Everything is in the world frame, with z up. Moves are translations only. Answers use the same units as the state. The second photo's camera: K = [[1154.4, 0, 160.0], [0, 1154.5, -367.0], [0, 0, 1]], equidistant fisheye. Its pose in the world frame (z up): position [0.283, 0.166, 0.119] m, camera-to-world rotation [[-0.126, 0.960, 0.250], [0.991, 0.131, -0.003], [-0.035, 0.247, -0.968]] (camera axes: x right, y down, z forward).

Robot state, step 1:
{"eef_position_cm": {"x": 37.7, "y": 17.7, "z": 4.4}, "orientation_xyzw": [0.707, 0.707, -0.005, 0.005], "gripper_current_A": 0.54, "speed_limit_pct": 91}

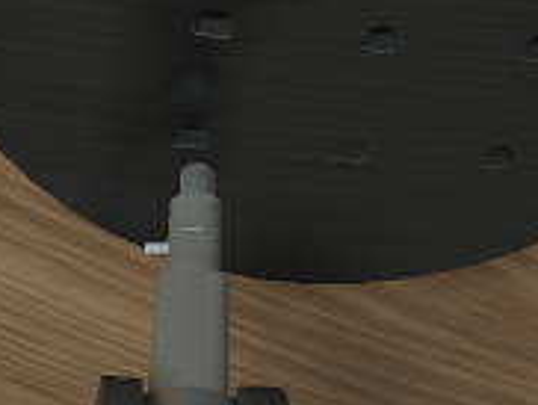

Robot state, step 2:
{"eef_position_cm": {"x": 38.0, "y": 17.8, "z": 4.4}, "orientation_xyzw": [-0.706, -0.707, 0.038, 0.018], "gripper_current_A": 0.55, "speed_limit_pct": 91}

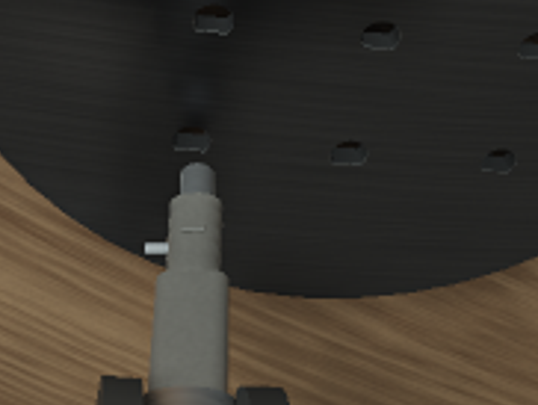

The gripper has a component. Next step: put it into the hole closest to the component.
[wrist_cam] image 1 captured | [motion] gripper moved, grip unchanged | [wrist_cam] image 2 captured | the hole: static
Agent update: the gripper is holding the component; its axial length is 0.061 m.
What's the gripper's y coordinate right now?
17.8 cm
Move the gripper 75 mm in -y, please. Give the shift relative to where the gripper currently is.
{"x": 0.0, "y": -7.5, "z": 0.0}
